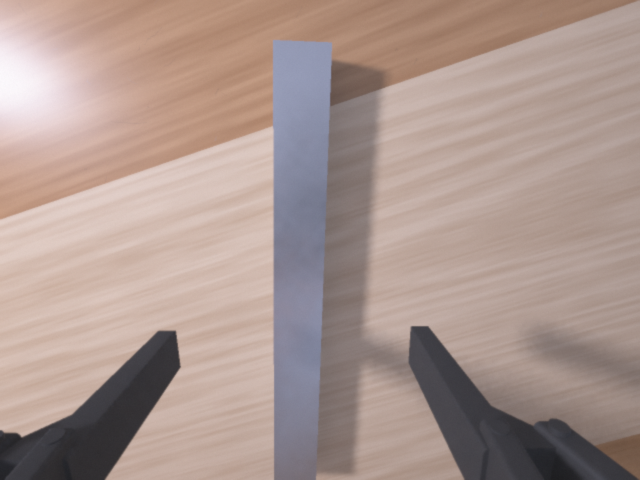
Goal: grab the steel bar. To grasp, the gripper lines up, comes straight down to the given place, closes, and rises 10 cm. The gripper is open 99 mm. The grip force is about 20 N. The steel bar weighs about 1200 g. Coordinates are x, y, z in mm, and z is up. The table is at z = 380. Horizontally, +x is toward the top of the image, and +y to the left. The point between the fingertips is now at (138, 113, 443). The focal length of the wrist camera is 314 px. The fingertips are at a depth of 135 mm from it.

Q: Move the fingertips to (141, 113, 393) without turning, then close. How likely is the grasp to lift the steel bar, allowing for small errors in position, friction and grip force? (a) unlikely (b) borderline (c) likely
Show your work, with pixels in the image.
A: Open fingertips: (214, 296) and (385, 293)
Their height above the table: 13 mm
Way in: clear.
The fingers overlap it by 8 mm from their tips.
Width at the pads: 27 mm
Once gripped, the pads press on it head-on.
Weight: about 1200 g
Center of mass: (299, 293), 1 mm horizontally from the middle of where it's gripped
The pads can hold that.
Answer: c

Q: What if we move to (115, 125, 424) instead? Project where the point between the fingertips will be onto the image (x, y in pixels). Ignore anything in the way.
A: (273, 367)

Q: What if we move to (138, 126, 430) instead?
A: (268, 331)

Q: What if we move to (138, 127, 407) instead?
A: (272, 309)

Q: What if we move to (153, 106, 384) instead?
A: (311, 270)

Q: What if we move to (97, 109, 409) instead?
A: (306, 379)

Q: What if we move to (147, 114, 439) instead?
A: (291, 323)

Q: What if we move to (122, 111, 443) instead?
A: (300, 381)
